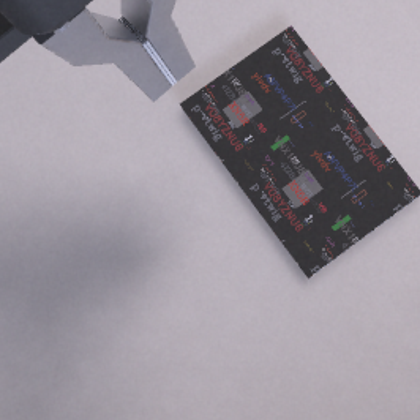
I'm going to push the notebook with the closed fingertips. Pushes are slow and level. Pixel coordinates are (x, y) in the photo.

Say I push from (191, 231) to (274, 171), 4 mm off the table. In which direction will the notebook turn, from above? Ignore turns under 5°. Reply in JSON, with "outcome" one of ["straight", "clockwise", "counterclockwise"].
{"outcome": "straight"}
